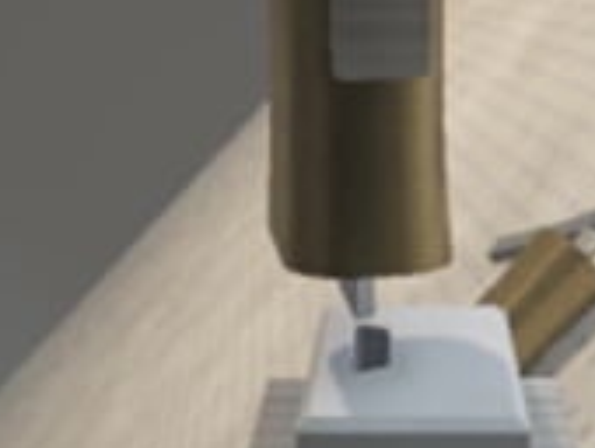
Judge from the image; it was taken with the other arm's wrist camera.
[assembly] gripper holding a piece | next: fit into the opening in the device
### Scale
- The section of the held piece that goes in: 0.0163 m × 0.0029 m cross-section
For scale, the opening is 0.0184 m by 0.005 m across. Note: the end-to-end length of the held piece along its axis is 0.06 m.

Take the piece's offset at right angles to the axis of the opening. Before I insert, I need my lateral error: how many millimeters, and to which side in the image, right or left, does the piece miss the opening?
1.8 mm, left
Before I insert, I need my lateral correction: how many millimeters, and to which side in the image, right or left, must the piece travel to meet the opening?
1.8 mm, right
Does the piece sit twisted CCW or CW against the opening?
It sits twisted 12° CCW.
